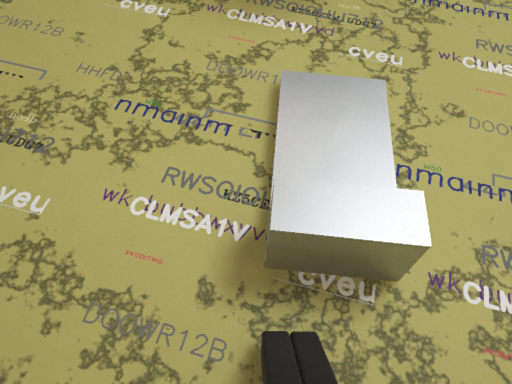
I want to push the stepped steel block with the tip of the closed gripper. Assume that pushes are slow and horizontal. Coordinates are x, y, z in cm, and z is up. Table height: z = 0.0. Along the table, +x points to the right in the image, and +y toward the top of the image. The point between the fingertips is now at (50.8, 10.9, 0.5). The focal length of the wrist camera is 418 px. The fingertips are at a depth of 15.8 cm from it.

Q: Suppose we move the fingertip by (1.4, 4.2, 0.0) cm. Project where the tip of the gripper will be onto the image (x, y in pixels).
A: (316, 246)

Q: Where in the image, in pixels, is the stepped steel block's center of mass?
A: (335, 182)

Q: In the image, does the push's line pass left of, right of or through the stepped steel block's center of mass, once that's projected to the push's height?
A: Through it

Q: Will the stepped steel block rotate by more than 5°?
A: No

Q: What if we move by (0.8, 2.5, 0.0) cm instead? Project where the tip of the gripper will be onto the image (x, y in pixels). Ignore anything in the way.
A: (304, 282)

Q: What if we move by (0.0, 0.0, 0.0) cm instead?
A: (290, 346)
